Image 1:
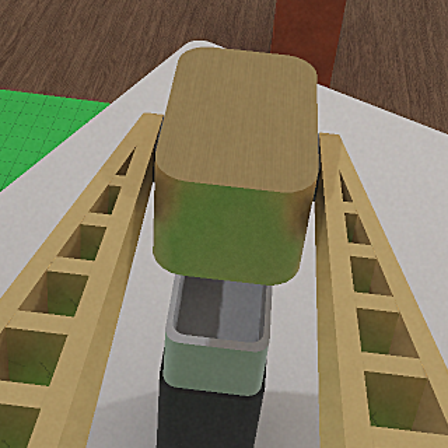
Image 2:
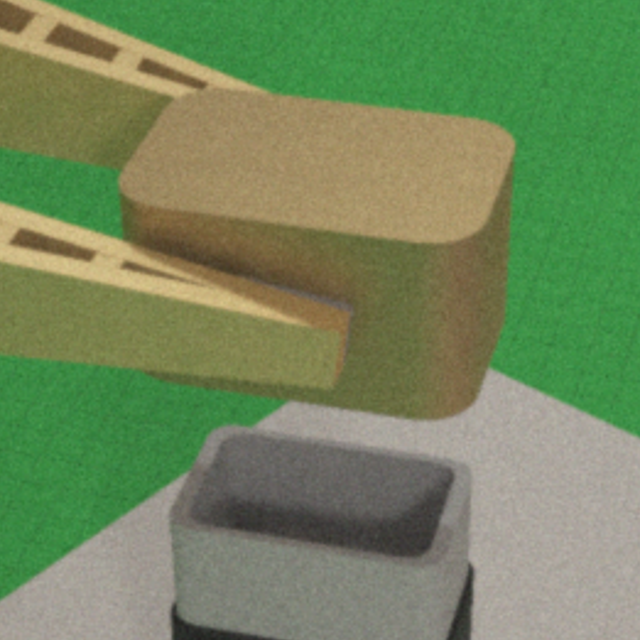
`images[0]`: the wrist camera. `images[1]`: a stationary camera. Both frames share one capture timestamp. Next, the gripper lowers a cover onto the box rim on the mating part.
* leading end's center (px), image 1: (232, 202)
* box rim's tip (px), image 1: (223, 280)
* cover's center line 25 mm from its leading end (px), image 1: (242, 111)
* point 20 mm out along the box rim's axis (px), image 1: (230, 221)
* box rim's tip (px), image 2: (322, 493)
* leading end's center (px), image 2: (320, 335)
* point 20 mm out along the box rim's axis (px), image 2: (321, 372)
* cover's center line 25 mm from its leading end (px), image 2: (319, 162)
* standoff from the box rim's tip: 26 mm
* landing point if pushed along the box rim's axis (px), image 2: (322, 493)
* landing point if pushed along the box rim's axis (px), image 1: (223, 280)
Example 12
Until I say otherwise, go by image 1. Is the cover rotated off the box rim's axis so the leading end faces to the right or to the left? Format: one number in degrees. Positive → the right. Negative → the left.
0
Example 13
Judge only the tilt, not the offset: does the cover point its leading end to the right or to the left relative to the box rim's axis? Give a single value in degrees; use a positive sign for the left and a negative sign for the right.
0
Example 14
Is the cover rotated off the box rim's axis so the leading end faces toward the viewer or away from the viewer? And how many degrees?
0°
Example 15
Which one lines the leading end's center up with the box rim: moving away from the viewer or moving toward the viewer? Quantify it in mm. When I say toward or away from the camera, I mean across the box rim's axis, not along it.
0 mm
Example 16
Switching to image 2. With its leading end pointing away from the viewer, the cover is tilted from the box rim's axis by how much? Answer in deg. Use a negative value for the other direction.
0
